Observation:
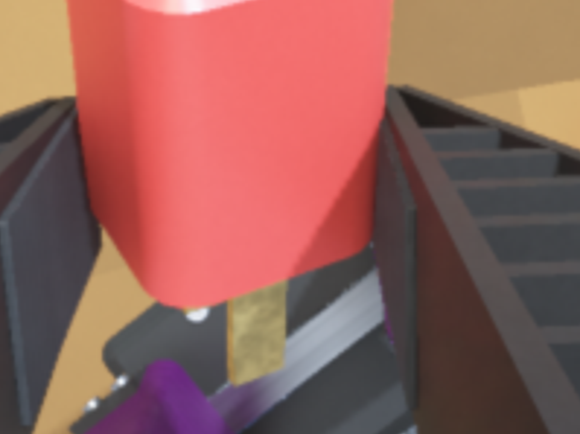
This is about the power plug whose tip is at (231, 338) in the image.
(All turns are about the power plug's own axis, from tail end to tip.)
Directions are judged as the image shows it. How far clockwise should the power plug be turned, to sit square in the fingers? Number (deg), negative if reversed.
27.0
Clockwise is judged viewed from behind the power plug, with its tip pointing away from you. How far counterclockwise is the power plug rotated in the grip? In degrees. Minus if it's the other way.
27.0
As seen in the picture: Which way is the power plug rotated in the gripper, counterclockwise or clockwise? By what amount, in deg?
Counterclockwise, 27.0 degrees
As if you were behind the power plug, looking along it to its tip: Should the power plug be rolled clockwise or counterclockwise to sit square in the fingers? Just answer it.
Clockwise
